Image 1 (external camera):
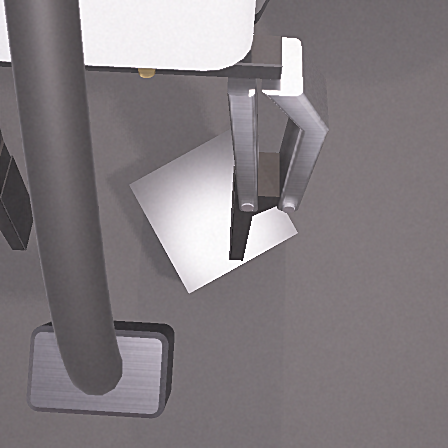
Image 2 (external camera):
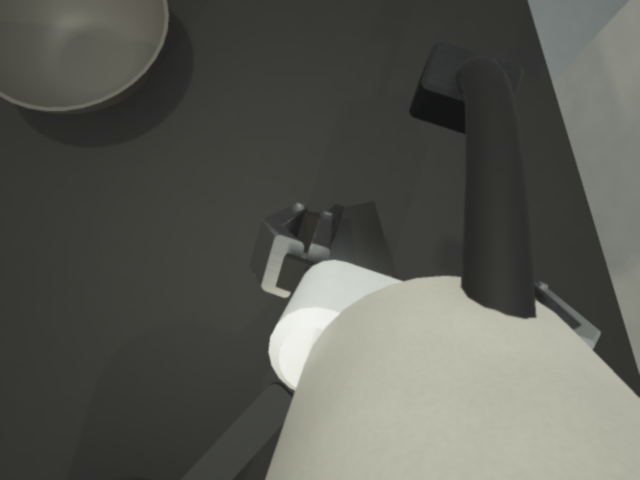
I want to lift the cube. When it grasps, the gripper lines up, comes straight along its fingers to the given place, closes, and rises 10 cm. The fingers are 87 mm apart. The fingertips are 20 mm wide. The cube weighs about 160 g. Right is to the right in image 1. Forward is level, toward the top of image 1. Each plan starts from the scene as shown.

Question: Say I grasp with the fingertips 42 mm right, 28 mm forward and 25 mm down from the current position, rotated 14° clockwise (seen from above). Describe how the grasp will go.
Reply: It slips out as the fingers close.

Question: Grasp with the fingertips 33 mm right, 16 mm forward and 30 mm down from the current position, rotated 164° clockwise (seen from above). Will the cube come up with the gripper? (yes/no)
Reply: yes

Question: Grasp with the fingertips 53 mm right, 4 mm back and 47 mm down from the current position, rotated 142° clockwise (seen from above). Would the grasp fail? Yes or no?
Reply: No
